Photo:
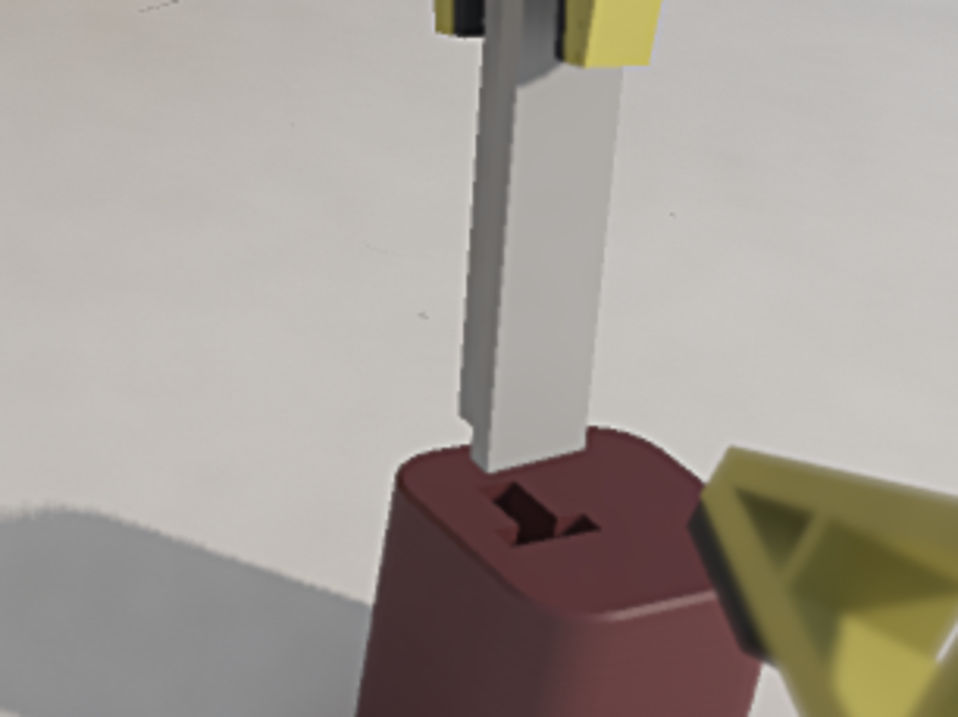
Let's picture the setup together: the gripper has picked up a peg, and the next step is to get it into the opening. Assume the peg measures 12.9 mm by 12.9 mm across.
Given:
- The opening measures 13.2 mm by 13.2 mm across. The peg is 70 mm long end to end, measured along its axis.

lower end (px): (506,434)
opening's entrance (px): (526,510)
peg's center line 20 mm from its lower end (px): (519,276)
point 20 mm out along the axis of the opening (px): (556,359)
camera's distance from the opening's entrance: 28.1 cm
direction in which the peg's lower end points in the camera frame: [-0.05, 0.82, 0.56]
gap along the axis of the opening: 10.8 mm
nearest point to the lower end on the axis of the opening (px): (542,430)
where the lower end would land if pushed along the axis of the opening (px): (490,515)
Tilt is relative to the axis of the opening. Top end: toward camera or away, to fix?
away
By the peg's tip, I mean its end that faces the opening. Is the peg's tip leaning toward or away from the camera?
It's leaning away from the camera.
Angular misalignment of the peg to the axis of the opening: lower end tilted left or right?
right
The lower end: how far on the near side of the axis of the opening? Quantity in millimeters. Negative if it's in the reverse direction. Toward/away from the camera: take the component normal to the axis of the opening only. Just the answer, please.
2.8
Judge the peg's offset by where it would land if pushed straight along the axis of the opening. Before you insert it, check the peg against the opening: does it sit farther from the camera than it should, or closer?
Closer
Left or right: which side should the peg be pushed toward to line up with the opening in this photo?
right
